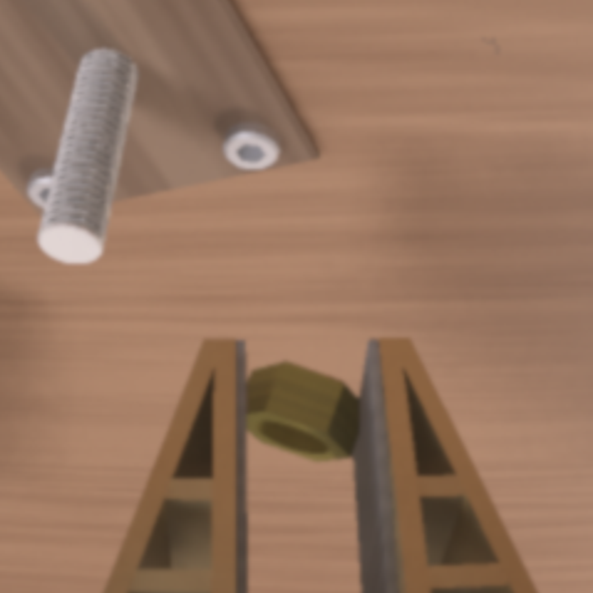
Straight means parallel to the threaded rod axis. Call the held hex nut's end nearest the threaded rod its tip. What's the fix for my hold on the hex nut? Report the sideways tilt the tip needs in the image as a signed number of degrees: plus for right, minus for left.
-14°

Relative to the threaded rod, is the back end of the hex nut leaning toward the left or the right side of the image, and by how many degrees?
Toward the left side, 14 degrees

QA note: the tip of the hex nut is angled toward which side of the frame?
Right

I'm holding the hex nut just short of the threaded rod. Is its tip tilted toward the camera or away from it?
Toward the camera.

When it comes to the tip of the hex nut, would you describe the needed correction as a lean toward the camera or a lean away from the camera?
Away

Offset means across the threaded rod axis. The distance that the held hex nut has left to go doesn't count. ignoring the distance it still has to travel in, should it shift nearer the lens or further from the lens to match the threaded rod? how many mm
nearer the lens, 6.9 mm

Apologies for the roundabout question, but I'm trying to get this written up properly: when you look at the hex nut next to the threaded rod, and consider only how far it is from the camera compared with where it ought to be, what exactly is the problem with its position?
It's too far from the camera

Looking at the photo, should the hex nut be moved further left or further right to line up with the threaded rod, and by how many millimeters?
Further left, 23.0 mm

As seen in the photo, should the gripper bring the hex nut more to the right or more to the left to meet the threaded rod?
It should bring it more to the left.
